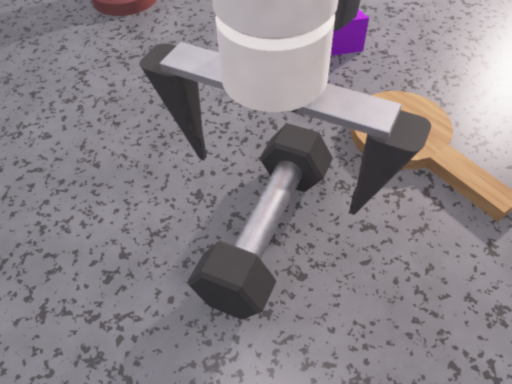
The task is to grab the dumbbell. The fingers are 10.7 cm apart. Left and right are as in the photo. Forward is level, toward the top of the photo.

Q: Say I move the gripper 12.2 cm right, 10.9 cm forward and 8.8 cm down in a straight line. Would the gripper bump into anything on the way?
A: Yes
